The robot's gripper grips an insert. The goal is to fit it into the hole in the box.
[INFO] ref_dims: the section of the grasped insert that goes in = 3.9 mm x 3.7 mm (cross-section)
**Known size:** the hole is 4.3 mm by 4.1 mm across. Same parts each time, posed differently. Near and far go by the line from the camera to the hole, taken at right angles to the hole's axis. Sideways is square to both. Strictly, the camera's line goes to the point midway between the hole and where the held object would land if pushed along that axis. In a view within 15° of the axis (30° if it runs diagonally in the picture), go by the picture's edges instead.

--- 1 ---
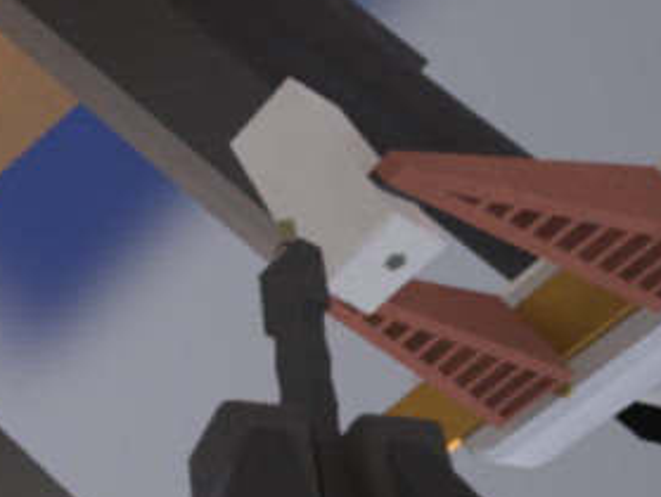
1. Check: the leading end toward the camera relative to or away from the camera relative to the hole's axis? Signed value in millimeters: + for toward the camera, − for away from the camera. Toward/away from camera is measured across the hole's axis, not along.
29

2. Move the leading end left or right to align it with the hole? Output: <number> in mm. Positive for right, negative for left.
12

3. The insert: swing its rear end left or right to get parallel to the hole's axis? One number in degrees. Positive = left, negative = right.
-13.3

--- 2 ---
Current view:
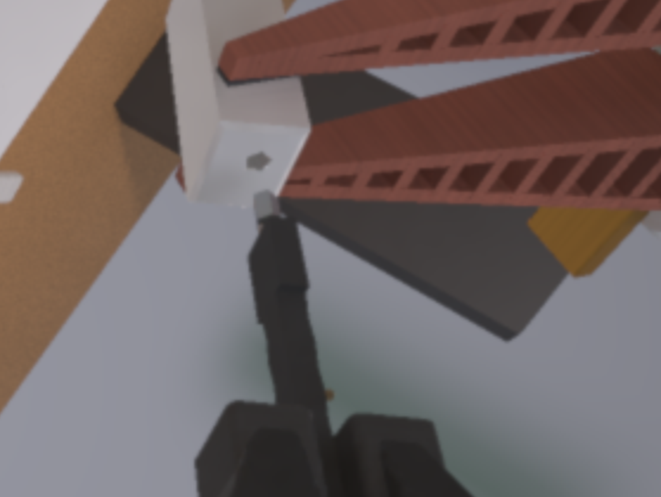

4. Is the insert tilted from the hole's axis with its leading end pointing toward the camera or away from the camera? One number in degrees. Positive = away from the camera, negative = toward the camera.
0.0

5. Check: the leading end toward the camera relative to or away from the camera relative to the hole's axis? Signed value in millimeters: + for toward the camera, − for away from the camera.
0

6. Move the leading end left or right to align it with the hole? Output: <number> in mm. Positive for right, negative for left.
0

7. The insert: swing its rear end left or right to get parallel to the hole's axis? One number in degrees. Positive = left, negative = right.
0.0

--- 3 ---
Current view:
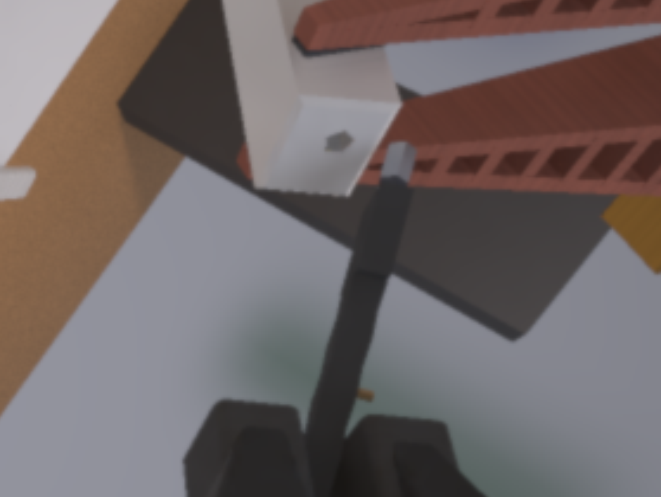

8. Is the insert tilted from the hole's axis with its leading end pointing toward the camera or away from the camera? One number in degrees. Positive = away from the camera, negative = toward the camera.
-9.0

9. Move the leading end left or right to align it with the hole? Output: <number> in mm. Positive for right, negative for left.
-8

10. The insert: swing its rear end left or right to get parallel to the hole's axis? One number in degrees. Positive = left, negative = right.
-23.5

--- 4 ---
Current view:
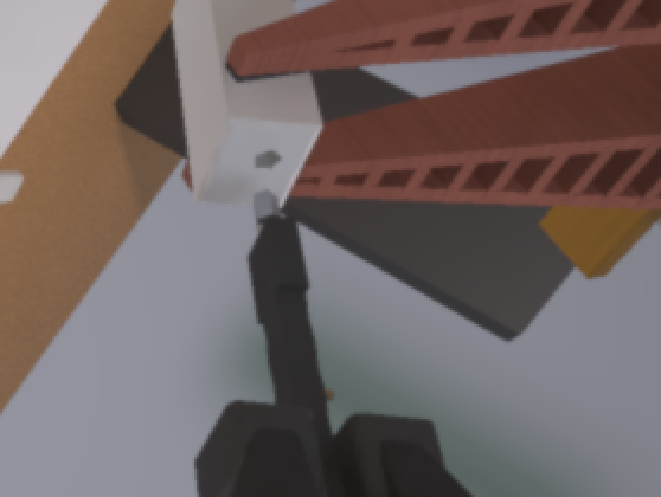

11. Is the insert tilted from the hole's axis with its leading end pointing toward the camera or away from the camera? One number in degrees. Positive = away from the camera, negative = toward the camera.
0.0

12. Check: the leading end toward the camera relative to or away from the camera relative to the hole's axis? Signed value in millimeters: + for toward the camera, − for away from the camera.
-3

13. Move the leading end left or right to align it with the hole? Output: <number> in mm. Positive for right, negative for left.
2

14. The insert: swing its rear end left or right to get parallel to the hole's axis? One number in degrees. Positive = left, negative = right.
0.0
